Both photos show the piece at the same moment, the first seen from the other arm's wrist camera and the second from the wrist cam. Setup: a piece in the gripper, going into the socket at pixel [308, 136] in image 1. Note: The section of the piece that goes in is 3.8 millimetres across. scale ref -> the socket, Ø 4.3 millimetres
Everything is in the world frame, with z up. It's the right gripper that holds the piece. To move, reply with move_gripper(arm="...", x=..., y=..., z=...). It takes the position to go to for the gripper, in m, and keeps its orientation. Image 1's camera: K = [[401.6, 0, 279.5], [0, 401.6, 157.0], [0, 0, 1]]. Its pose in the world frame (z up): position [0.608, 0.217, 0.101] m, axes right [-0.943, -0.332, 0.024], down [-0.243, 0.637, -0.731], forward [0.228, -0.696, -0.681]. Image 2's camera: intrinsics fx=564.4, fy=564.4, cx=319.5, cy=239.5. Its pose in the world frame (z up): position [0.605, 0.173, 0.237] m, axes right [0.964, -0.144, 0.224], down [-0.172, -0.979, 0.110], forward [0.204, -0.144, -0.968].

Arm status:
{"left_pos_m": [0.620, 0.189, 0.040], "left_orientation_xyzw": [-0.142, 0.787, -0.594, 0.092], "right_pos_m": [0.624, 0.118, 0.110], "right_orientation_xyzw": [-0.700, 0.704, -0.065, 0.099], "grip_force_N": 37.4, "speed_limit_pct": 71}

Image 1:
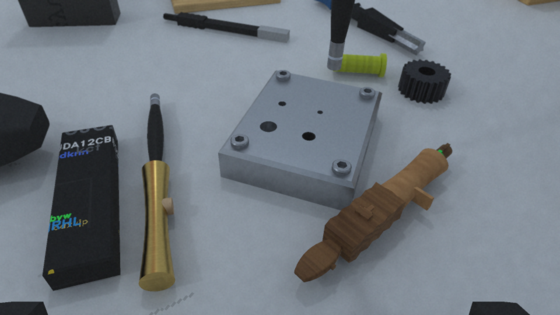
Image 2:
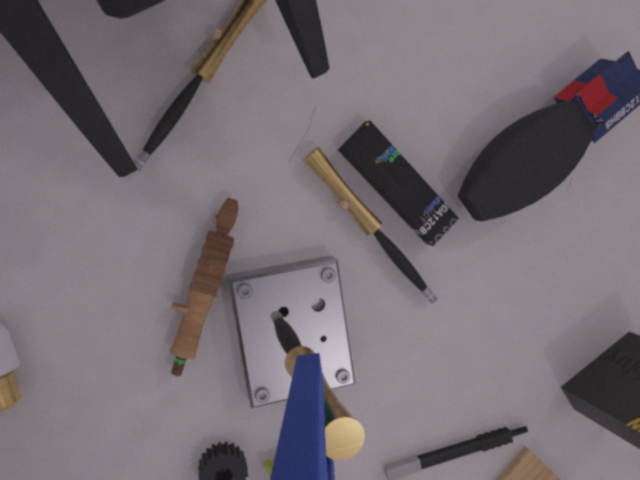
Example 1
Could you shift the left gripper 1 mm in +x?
move_gripper(arm="left", x=0.621, y=0.189, z=0.040)
